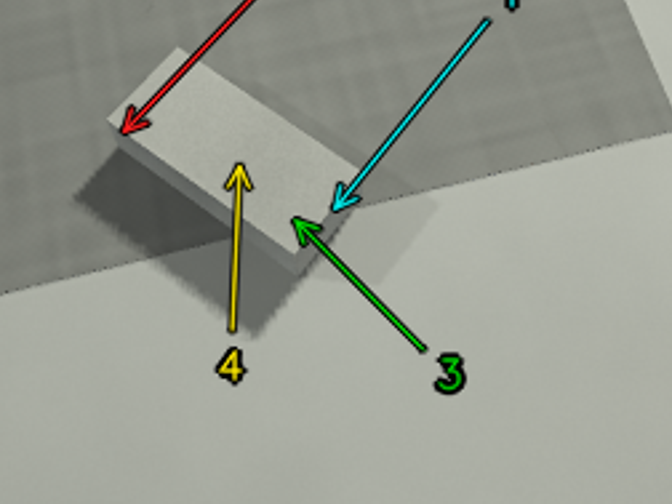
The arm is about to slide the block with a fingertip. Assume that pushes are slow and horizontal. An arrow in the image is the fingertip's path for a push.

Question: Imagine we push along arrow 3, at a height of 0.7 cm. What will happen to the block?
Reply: It slides along with almost no turn.
